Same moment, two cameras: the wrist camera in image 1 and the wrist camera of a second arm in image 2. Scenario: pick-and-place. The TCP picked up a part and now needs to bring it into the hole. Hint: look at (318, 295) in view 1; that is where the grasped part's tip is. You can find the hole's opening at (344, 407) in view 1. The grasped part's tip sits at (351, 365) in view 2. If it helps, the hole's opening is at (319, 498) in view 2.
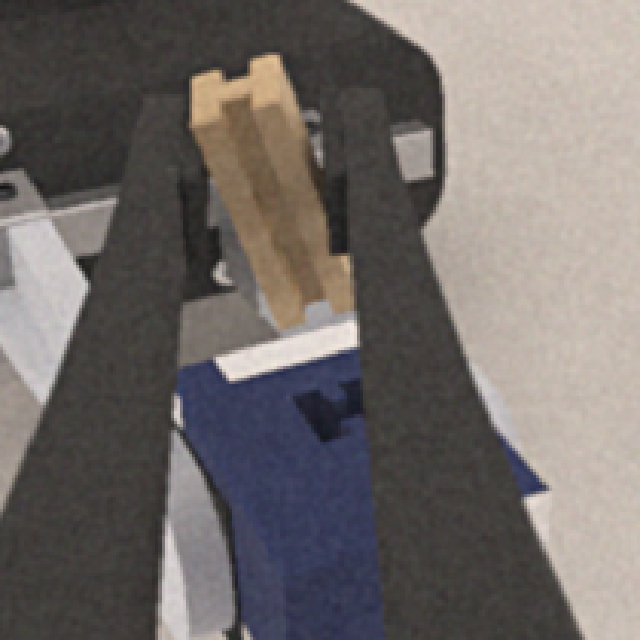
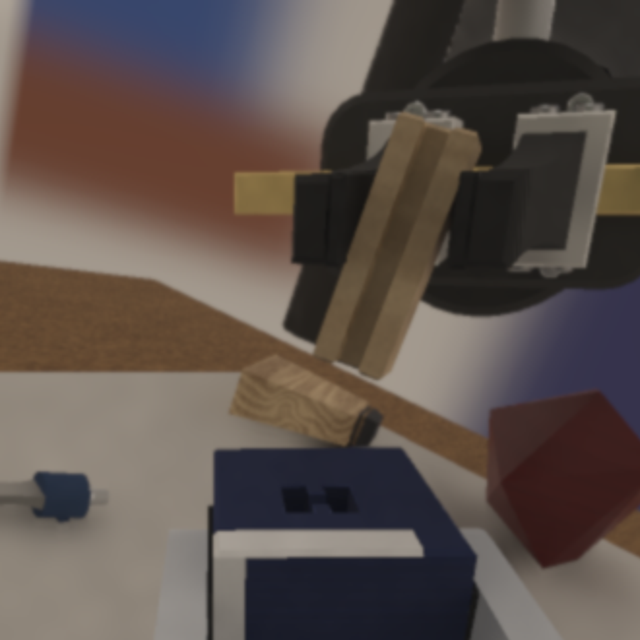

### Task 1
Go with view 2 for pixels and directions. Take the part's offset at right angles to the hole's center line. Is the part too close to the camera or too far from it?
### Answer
Too far
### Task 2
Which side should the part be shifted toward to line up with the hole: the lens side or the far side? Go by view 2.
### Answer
the lens side
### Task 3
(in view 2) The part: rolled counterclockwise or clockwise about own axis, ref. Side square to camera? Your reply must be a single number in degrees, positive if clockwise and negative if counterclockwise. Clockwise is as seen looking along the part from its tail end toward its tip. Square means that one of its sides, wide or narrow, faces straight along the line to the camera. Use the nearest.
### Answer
+8
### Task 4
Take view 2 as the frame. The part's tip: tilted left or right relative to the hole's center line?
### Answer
Left
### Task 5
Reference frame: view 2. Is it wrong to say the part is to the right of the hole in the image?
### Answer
No
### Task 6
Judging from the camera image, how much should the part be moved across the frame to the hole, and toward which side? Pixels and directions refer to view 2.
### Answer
2.8 mm toward the left
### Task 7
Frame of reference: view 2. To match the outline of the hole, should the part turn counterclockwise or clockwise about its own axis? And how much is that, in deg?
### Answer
21 deg counterclockwise
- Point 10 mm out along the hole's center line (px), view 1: (342, 327)
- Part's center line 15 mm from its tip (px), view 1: (270, 176)
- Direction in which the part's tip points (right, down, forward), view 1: [0.26, 0.79, 0.56]
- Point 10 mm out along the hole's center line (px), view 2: (323, 419)
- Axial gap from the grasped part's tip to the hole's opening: 15.8 mm
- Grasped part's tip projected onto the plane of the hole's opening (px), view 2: (342, 492)
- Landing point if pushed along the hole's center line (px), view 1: (323, 424)
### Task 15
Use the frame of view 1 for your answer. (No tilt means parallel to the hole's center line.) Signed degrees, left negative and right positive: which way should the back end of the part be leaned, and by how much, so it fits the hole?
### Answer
+16°
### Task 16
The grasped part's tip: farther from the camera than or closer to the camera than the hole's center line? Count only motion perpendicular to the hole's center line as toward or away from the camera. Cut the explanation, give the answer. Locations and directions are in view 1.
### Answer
Closer
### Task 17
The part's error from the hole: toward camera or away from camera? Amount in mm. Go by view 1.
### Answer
Toward camera, 2.9 mm.
